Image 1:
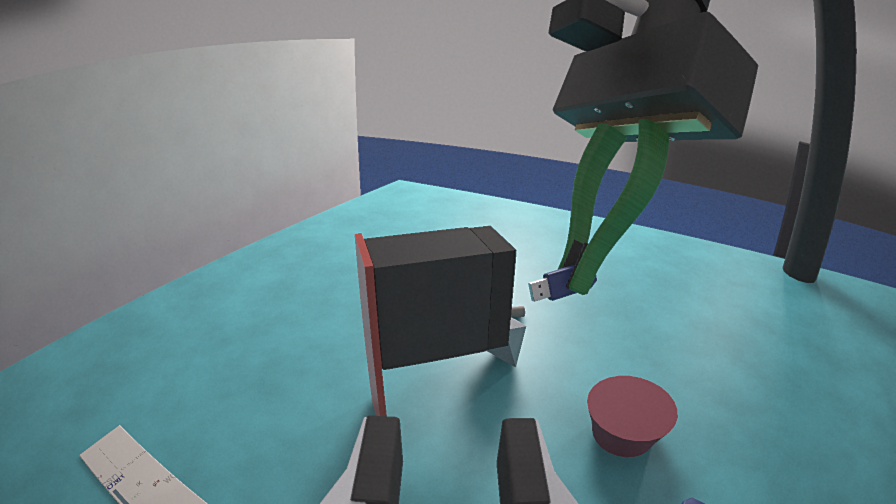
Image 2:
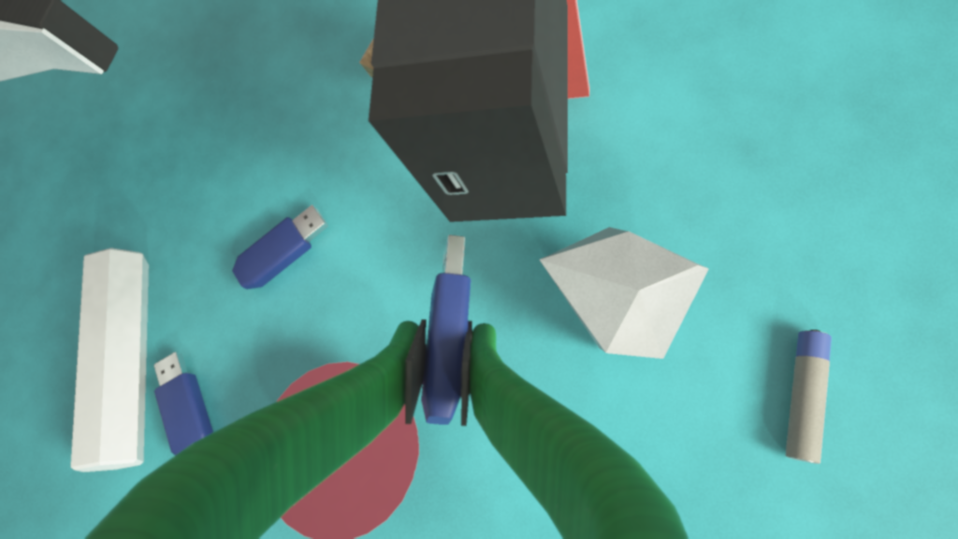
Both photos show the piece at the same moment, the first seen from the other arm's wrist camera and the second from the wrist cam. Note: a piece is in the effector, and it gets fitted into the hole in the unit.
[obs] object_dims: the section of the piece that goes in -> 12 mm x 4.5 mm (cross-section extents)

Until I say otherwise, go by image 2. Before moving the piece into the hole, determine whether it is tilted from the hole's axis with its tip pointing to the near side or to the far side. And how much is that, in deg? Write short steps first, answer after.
Tip at [454, 244]
30 mm back along its center line: [445, 350]
If it were straight, that would be at [448, 353]
The difference has a component of 2.2 px to the near side
At about 0.6 px/mm, that's 2.2 / 0.6 = 3.7 mm
Its rear end leans asin(3.7 / 30) = 7° that way, so its tip points to the far side
Answer: Far side, 7°
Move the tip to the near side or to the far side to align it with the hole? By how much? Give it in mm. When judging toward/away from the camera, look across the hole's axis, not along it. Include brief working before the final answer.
Image 2: tip at [454, 244], hole at [450, 183]
Image 1: tip at [531, 292], hole at [505, 298]
Let g be the gap along the axis, d the offset away from image 2's camera, and s the offset to the right in image 2
s ≈ 1.9 mm
In image 2 it looks 16.5 mm out along the axis: 0.91 g + 0.41 d = 16.5
In image 1 it looks -1.1 mm across the axis (down is positive): 0.96 d - 0.27 s = -1.1
Solving: g = 18.4 mm, d = -0.6 mm
Answer: Far side, 0.6 mm
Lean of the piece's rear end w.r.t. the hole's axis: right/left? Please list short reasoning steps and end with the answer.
Tip at [454, 244]
30 mm back along its center line: [445, 350]
If it were straight, that would be at [448, 353]
The difference has a component of 3.5 px left
At about 3.88 px/mm, that's 3.5 / 3.88 = 0.9 mm
Its rear end leans asin(0.9 / 30) = 2° that way, so its tip points right
Answer: Left
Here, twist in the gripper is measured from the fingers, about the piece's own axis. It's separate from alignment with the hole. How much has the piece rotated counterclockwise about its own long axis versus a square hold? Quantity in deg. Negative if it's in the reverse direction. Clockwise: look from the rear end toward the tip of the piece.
-9
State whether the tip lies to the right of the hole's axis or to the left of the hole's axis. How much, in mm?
Right, 1.9 mm
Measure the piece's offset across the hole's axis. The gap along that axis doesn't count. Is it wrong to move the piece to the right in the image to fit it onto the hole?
Yes
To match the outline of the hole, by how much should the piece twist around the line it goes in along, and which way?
Anticlockwise, 23°.
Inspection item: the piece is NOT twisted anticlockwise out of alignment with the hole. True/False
True
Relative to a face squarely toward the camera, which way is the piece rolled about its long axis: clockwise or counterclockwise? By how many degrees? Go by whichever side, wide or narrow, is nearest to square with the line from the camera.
Clockwise, 5°
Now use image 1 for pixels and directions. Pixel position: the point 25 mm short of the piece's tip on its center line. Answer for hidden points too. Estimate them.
[565, 282]
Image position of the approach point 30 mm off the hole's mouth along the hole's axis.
[548, 291]
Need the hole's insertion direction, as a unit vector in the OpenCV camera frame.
[-0.96, 0.12, -0.27]
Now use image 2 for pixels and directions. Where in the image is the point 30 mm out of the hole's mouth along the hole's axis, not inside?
[445, 286]
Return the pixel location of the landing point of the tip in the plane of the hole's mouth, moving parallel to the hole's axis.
[457, 183]
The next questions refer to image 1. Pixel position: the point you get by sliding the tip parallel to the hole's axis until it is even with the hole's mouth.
[504, 297]
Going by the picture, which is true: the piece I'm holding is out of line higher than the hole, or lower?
higher
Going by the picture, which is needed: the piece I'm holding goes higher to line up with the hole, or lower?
lower
